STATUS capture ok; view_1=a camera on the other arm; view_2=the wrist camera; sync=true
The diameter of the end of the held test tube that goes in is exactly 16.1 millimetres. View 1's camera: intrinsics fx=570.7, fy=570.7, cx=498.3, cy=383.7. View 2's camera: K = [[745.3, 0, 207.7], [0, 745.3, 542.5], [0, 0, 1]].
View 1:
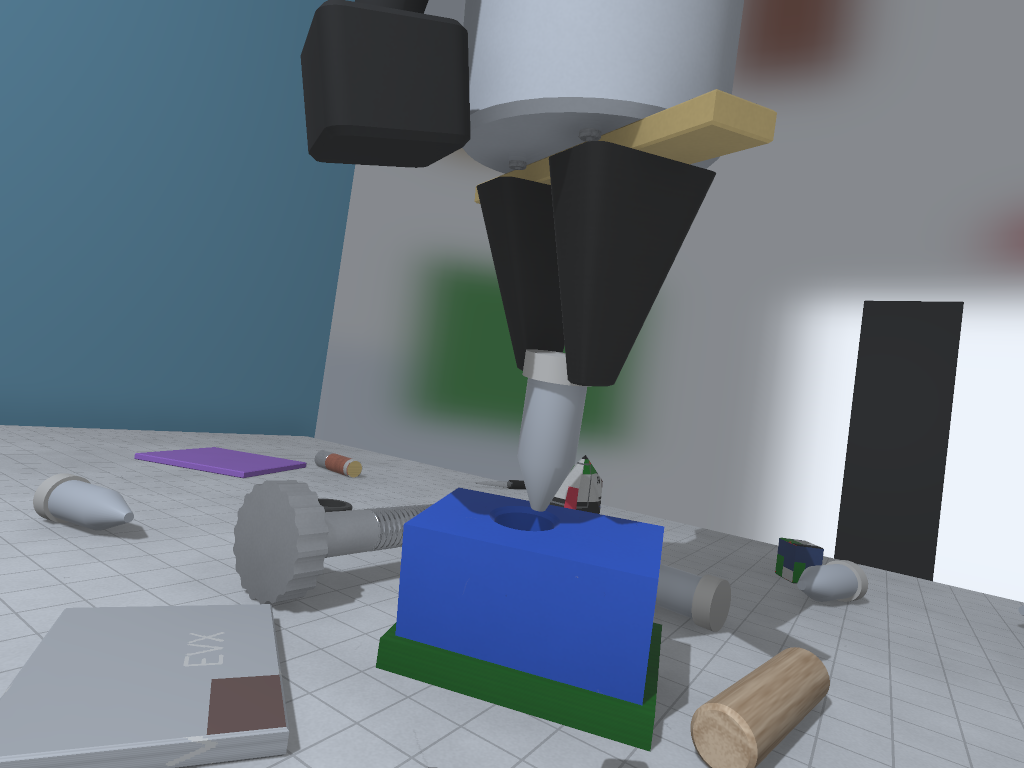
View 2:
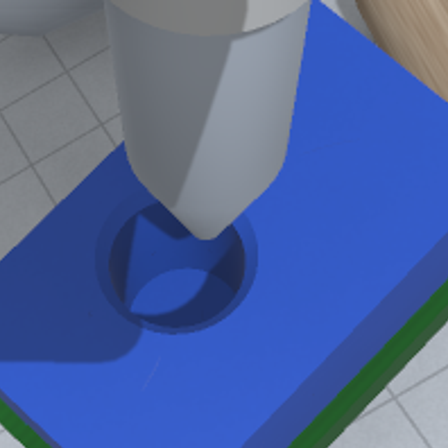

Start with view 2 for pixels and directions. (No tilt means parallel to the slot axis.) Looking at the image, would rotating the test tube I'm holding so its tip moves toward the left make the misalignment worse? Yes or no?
Yes
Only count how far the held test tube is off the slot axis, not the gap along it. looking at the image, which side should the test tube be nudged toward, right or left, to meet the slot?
left
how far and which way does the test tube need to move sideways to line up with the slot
4 mm left
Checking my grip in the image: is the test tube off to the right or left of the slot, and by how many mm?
Right, 4 mm
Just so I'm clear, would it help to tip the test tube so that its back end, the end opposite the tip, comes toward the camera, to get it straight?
Yes
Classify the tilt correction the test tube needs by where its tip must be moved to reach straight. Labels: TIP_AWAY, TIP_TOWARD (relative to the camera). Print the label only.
TIP_AWAY
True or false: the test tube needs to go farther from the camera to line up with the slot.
False
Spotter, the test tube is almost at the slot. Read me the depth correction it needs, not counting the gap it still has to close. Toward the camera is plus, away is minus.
+1 mm
